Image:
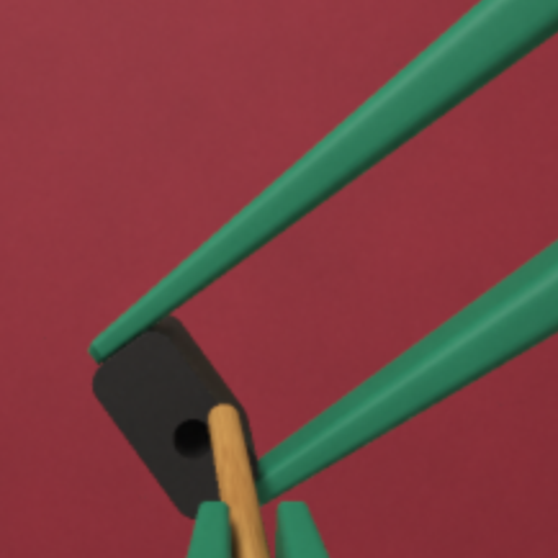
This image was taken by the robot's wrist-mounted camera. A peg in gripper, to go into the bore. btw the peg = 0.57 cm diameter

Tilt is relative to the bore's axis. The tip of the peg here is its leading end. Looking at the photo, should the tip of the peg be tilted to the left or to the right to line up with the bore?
To the right.

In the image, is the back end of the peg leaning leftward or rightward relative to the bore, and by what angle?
Rightward, 4.0°

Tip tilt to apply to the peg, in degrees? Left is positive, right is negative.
-4.0°

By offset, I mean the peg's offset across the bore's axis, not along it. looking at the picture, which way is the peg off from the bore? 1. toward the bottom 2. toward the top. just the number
2

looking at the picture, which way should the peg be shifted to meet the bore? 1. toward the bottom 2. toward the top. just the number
1

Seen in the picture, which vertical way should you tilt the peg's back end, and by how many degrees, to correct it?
Up, 15.9°

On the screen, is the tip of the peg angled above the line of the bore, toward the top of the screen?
Yes

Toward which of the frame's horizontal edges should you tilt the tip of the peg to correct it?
Toward the bottom edge

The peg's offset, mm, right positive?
5.7 mm

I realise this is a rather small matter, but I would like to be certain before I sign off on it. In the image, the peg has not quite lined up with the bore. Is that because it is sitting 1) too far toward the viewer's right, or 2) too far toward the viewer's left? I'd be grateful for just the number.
1
